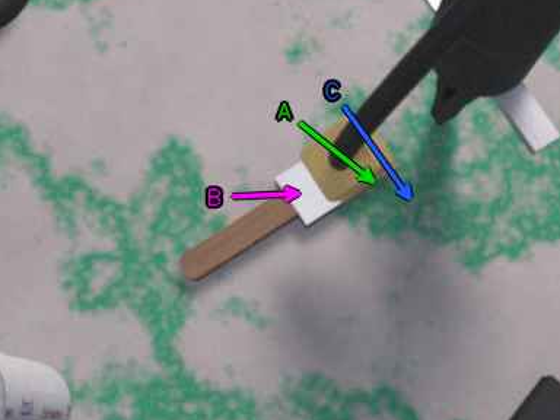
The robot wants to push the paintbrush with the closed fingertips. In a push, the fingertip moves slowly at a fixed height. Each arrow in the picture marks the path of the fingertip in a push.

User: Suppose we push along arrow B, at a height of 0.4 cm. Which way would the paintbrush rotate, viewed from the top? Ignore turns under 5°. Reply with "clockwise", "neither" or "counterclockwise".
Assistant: neither
